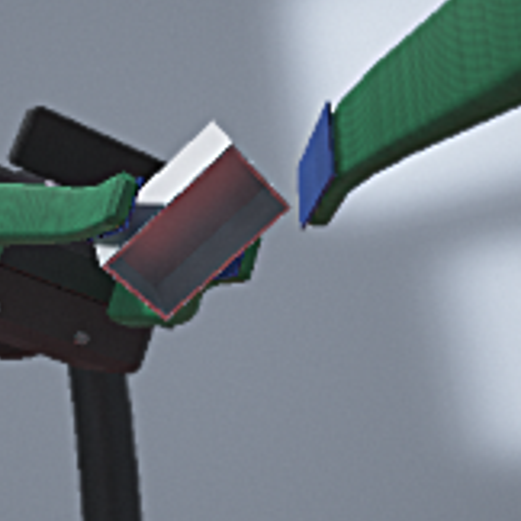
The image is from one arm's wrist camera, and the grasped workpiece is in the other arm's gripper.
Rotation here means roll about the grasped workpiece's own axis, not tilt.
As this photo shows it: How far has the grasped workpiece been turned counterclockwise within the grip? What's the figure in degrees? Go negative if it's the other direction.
-19
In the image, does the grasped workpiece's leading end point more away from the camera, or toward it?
toward
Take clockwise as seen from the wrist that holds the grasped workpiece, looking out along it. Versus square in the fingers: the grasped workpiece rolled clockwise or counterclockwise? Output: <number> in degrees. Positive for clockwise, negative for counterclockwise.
-19
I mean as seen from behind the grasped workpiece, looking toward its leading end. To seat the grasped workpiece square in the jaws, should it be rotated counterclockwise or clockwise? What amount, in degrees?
19° clockwise
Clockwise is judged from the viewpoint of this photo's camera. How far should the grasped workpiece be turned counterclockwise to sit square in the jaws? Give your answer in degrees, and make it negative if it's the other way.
19
